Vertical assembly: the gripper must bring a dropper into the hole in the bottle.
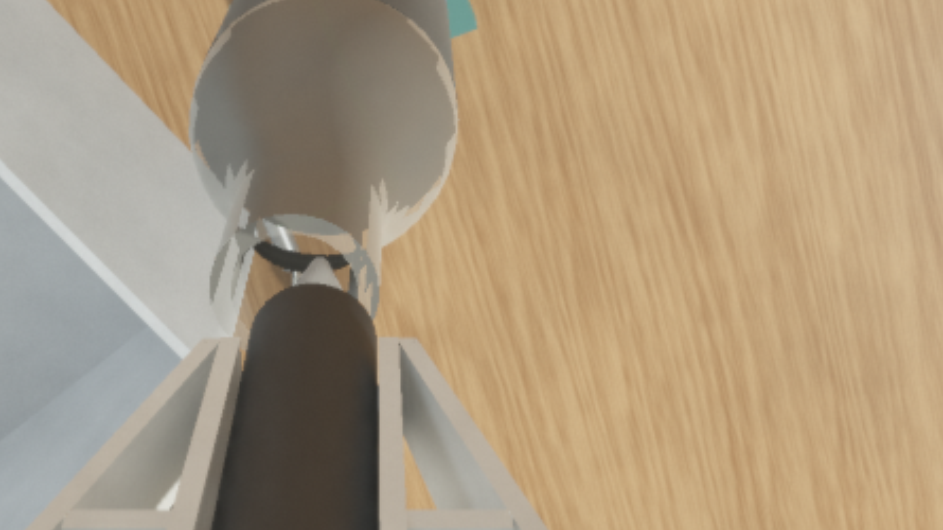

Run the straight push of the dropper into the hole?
Not yet. Tilt the dropper's back end 5 deg farther from the camera, pivoting on its leading end. Shift the dropper 2.5 mm left and 5.1 mm farther from the camera. Then push it straight in.

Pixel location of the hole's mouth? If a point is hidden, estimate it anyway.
[294, 291]

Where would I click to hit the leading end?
[320, 265]

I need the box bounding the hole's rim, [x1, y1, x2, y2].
[230, 234, 357, 348]

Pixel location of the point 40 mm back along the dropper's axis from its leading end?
[301, 470]

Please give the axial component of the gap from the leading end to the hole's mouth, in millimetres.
2.0 mm

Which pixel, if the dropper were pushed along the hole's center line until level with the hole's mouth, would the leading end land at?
[321, 256]

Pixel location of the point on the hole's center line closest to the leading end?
[292, 300]

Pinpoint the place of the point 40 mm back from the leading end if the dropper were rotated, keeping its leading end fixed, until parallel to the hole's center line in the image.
[286, 503]

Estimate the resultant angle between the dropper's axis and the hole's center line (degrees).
5 deg
